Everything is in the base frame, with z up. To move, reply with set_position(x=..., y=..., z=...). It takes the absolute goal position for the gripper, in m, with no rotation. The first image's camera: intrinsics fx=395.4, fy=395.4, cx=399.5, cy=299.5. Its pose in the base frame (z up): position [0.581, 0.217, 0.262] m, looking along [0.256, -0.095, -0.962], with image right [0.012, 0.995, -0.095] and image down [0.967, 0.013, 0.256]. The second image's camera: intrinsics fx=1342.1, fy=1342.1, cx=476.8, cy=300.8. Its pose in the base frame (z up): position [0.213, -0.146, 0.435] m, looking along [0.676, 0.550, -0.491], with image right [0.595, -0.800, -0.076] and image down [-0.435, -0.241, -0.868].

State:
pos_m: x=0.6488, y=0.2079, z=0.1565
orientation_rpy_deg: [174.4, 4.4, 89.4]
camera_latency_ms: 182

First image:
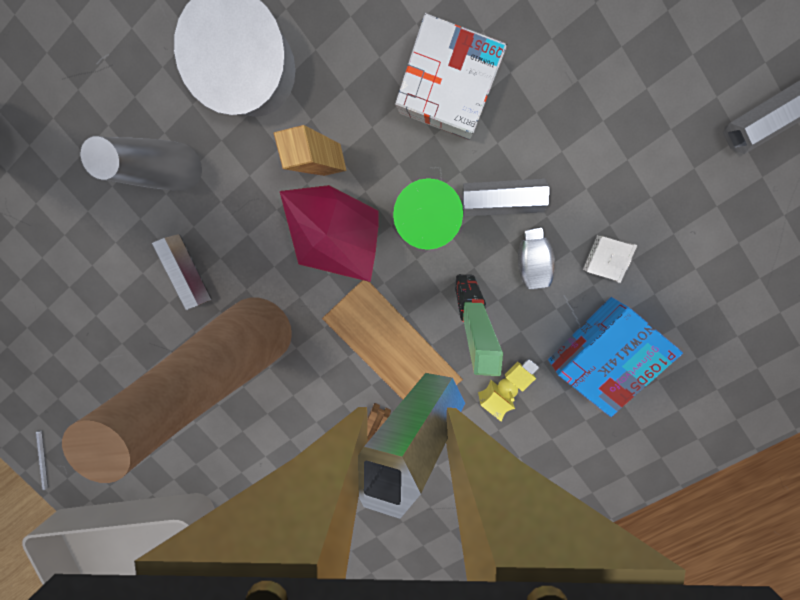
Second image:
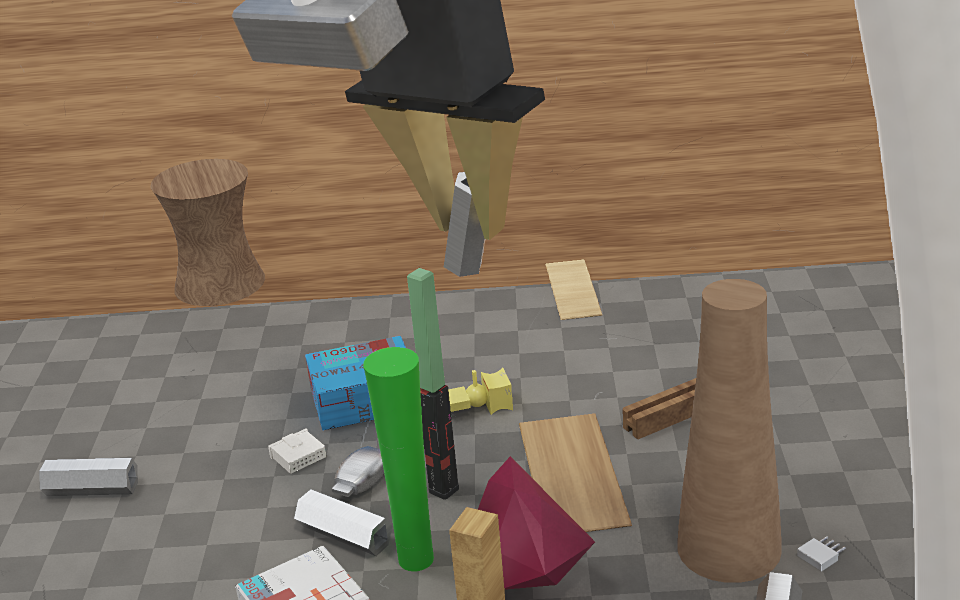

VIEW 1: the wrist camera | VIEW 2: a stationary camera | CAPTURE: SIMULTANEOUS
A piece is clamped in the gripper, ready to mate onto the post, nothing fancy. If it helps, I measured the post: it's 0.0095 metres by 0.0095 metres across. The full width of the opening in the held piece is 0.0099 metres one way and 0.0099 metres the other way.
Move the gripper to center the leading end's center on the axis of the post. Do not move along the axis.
set_position(x=0.6373, y=0.2255, z=0.1565)
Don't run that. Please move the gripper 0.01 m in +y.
set_position(x=0.6488, y=0.2179, z=0.1565)
